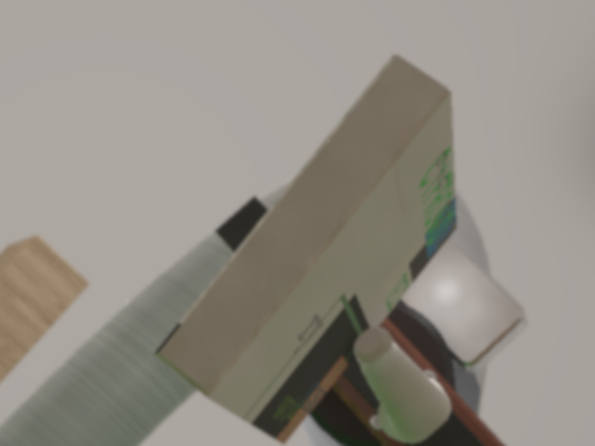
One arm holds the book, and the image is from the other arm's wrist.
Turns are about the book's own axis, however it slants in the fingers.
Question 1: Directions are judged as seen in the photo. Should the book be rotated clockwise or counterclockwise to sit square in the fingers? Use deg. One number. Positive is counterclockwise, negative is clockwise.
-11
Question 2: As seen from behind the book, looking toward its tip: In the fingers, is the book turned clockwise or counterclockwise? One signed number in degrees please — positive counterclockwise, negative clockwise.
-11
